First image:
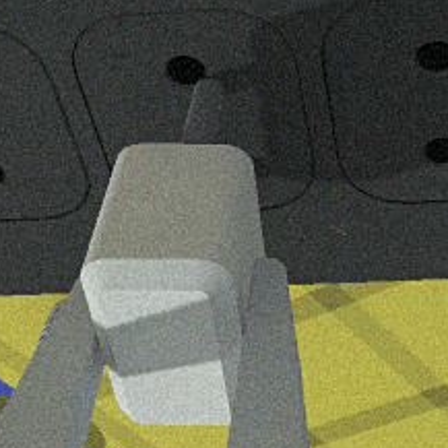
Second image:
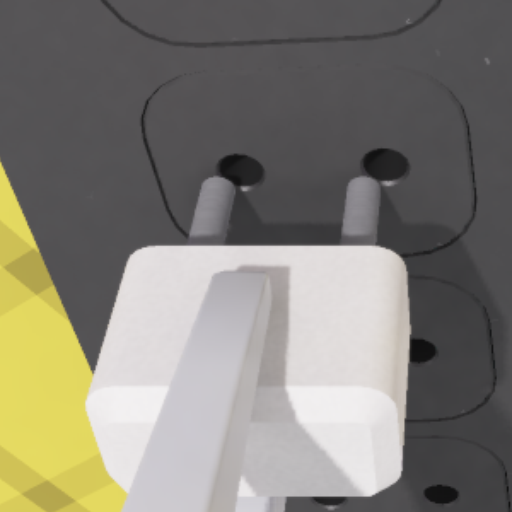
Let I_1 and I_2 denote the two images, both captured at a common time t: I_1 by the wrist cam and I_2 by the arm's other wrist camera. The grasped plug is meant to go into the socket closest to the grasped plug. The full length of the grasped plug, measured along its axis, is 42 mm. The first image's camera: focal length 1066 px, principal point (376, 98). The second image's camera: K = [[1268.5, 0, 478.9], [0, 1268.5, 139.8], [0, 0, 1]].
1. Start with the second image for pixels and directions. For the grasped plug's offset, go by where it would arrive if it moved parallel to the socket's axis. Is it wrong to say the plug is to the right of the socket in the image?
Yes
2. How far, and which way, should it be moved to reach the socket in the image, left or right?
2 mm right
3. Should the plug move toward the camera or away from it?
toward
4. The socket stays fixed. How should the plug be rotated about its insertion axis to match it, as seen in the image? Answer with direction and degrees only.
counterclockwise 4 degrees
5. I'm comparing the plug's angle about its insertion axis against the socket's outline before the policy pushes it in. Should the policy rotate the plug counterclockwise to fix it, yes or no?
Yes.
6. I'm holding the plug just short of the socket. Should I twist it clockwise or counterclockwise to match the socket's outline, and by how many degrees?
Counterclockwise, 4 degrees.
